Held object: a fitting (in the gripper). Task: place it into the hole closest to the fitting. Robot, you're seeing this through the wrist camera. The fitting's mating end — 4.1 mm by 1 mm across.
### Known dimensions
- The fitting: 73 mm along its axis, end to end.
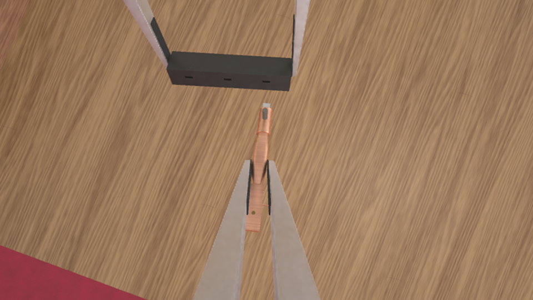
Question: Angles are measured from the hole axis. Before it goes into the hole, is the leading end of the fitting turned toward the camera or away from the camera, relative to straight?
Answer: toward
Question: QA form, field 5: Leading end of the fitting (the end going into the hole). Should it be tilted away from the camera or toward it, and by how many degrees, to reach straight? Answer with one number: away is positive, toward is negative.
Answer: 2°
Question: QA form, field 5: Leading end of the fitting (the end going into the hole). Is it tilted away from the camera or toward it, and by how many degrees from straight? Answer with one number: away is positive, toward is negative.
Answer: -2°
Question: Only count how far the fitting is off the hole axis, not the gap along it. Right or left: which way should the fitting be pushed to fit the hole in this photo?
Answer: It should be pushed to the left.
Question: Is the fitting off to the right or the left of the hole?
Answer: It's off to the right.
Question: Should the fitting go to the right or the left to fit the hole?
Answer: It should go to the left.
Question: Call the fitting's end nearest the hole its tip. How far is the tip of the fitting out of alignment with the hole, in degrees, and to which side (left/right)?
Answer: 3 degrees, right
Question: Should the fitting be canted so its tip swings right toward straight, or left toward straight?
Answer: Left
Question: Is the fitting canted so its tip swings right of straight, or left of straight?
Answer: Right
